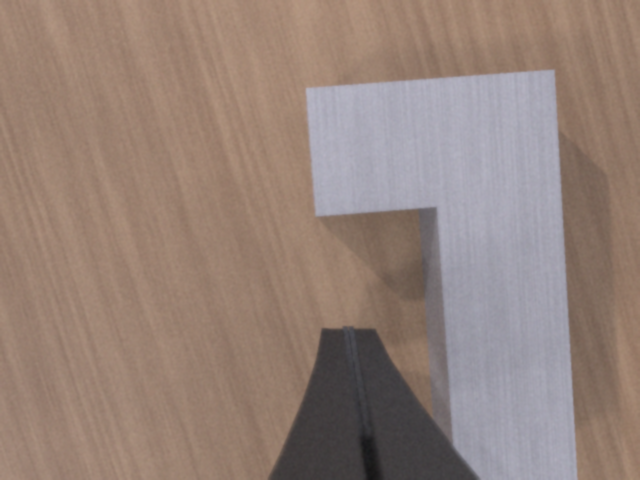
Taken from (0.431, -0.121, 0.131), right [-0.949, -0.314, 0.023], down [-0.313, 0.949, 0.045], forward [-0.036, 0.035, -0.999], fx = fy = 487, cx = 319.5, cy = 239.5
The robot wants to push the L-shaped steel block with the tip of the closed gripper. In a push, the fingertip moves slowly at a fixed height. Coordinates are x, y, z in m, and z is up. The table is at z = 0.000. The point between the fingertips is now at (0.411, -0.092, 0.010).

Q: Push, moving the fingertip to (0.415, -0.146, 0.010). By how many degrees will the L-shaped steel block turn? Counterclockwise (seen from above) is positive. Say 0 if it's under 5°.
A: -22

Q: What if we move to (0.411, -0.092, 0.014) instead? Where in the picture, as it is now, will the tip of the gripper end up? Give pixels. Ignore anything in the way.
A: (348, 355)

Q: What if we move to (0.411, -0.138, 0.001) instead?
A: (398, 181)
